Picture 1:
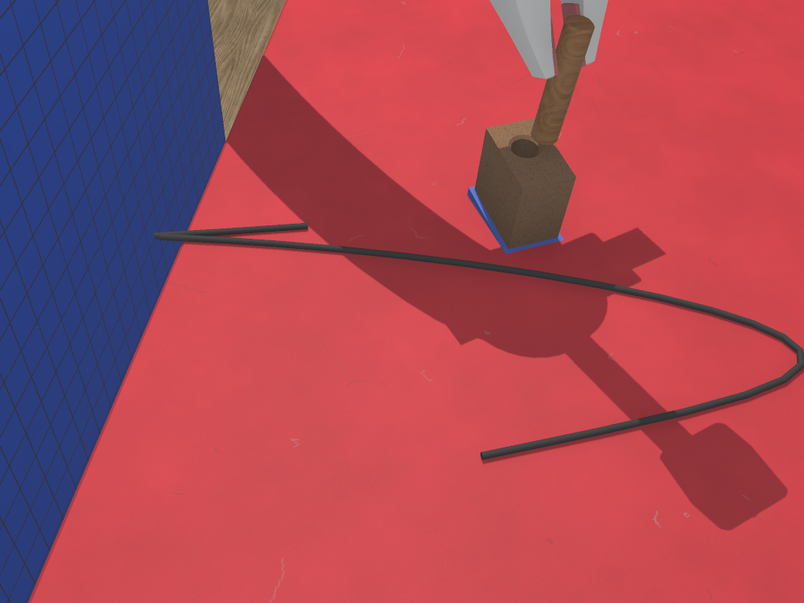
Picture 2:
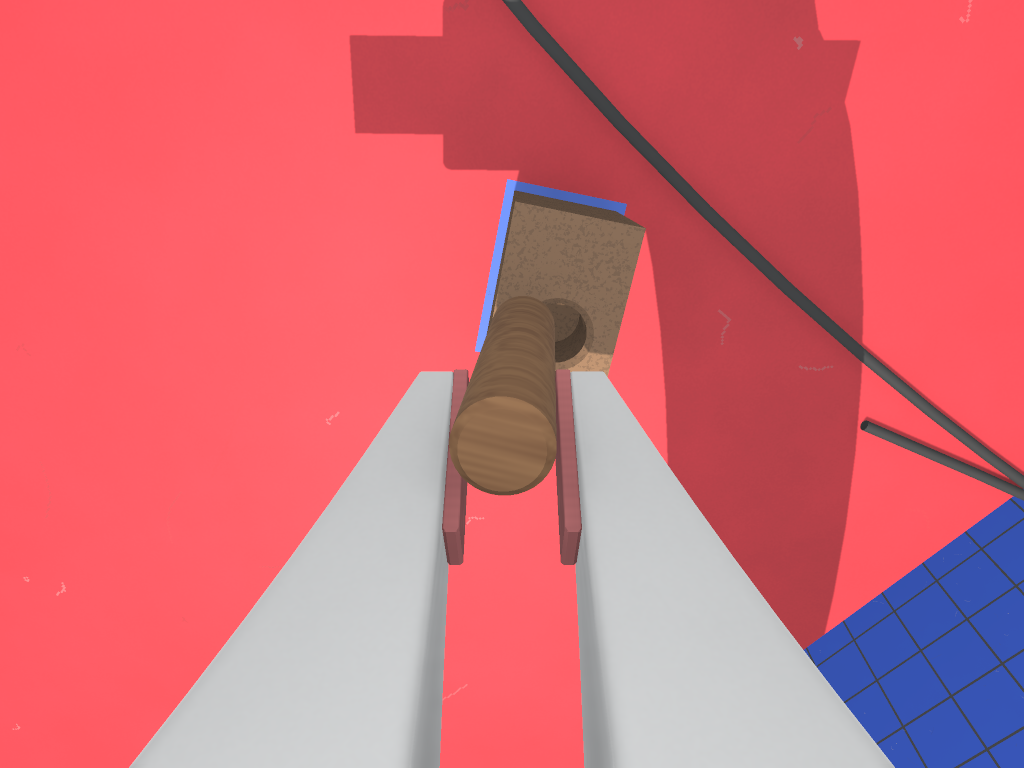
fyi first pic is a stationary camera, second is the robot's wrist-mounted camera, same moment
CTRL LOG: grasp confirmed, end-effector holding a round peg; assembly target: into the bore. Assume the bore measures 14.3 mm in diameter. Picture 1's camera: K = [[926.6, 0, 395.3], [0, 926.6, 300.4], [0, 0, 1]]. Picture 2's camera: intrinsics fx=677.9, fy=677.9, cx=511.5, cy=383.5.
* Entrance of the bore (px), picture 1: (525, 146)
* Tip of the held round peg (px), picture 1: (543, 137)
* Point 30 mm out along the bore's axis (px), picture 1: (536, 99)
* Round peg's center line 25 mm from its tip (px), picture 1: (556, 98)
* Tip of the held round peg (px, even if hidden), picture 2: (523, 325)
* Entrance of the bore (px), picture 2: (556, 335)
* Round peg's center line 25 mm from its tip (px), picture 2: (518, 357)
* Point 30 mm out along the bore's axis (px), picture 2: (566, 375)
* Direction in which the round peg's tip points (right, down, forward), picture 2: [0.06, -0.32, 0.95]
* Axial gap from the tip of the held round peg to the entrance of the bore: 5.5 mm
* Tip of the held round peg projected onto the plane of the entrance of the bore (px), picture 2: (523, 319)
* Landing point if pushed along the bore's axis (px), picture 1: (541, 145)
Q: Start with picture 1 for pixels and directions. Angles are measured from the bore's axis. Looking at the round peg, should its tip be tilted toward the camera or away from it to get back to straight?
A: away
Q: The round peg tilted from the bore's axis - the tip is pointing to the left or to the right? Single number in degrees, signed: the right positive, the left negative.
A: -3
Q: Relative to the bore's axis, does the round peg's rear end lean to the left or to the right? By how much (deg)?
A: 3° right
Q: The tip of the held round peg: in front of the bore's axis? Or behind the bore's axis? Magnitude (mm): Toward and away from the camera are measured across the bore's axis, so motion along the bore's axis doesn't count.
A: 3.1 mm behind
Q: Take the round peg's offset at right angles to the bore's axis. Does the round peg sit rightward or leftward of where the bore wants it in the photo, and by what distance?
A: Rightward, 8.0 mm
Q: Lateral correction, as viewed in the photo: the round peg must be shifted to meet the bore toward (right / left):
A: Left
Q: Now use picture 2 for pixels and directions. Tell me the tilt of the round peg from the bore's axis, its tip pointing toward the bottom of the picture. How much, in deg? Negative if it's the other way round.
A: 0
